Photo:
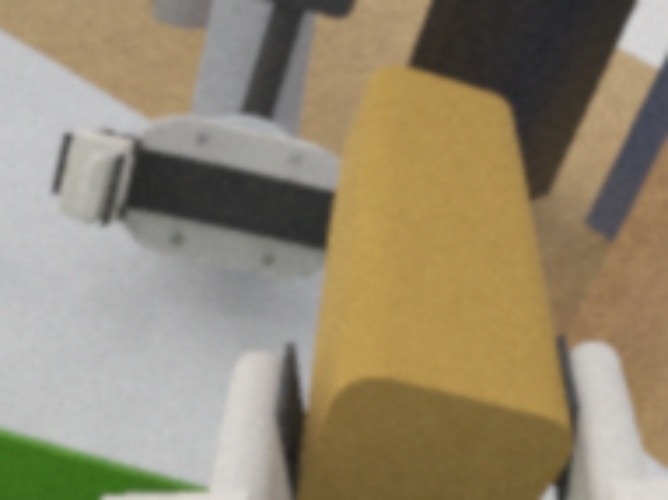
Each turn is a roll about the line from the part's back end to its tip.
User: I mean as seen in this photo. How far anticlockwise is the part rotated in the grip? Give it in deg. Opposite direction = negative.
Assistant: -20
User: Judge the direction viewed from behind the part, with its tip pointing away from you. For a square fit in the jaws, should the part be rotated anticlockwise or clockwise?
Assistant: Anticlockwise
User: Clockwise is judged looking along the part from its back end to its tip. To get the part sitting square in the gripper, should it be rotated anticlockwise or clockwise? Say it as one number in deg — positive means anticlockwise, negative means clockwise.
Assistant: 20
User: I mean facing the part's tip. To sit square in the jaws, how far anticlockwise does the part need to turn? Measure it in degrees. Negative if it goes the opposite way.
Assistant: -20
